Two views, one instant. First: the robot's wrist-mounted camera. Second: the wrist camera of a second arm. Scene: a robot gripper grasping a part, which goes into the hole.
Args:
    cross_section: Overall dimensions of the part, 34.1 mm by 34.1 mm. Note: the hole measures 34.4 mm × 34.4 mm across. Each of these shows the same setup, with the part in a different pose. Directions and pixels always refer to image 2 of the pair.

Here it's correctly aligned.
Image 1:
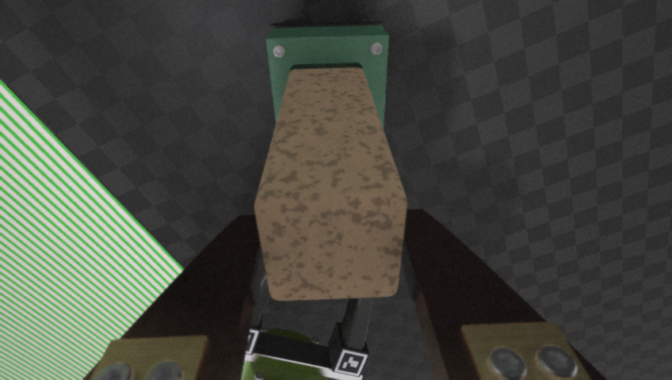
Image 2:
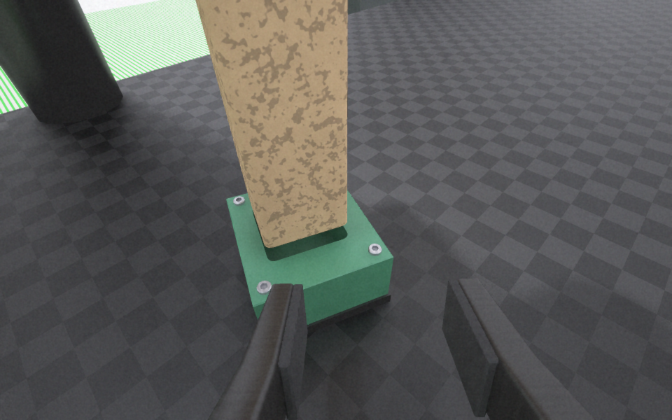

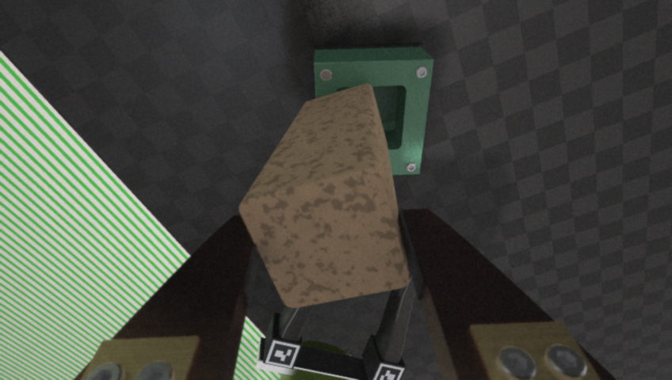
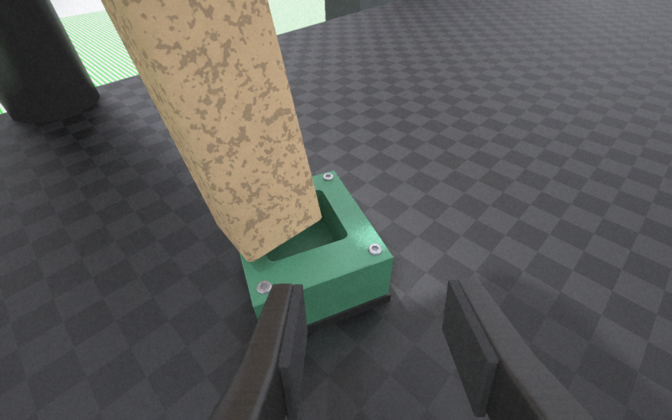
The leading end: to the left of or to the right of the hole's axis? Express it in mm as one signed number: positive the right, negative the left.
-12.3
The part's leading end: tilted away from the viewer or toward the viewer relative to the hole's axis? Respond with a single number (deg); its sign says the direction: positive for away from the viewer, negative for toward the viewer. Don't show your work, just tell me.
-6.3
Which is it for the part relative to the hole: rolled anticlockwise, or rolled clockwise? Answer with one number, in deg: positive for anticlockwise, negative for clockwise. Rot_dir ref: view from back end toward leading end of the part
16.4
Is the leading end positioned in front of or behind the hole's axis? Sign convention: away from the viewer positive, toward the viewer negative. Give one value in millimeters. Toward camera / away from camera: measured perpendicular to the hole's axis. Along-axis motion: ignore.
-2.0
